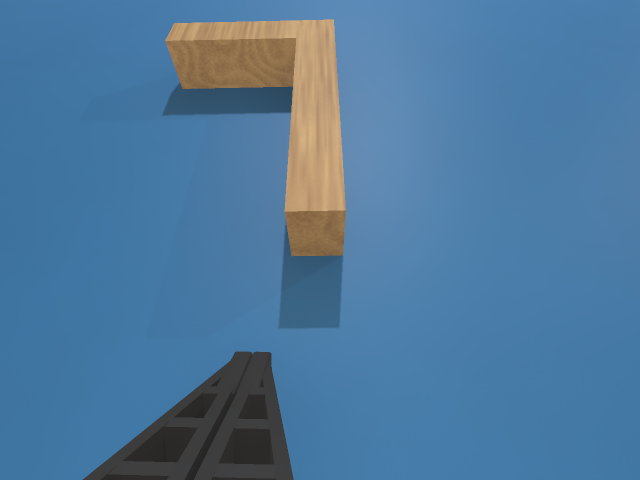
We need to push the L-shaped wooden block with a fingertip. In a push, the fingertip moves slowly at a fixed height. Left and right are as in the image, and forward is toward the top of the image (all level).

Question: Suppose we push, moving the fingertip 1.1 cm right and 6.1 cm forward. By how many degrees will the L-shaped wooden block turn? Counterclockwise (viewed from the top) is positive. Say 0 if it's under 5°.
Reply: 0
